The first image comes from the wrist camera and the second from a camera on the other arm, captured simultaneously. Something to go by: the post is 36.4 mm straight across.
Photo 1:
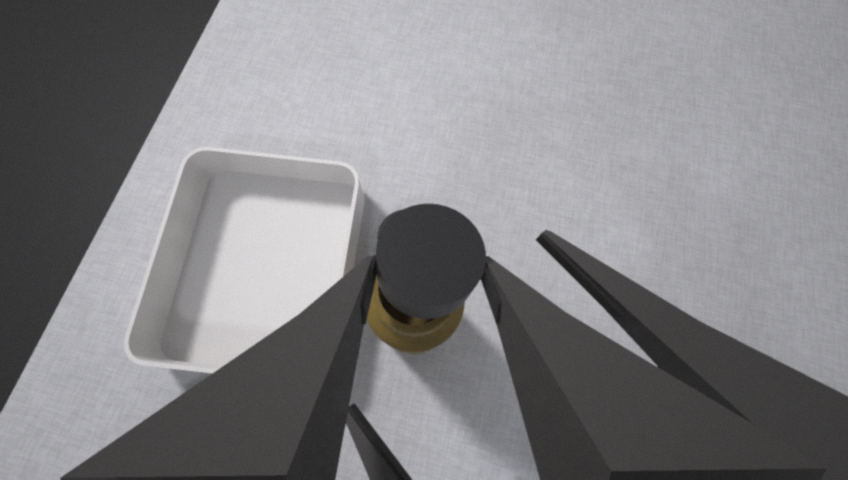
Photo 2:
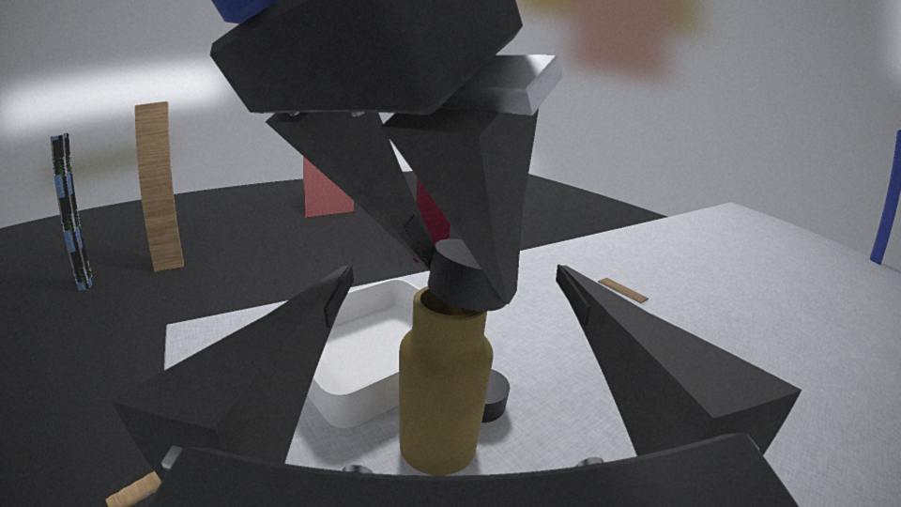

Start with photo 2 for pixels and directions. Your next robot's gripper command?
Tilt the held part's upper end 8° to the left and 3° nearer to the camera, pivoting on its bottom. Shift the held part 0.77 cm to the left and 0.27 cm nearer to the camera. Then push it straight on.
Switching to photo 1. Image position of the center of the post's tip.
(414, 288)
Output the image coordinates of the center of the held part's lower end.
(426, 270)
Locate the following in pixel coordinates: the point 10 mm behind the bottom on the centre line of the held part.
(428, 261)
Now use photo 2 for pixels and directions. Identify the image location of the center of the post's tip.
(450, 299)
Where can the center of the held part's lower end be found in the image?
(467, 291)
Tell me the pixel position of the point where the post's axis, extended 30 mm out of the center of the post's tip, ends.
(456, 241)
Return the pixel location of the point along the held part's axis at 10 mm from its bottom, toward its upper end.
(472, 272)
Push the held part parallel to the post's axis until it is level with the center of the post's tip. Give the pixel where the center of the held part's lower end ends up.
(467, 298)
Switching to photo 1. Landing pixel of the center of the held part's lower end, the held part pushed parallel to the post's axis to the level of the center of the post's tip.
(425, 272)
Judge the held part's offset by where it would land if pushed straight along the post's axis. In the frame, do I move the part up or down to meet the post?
down
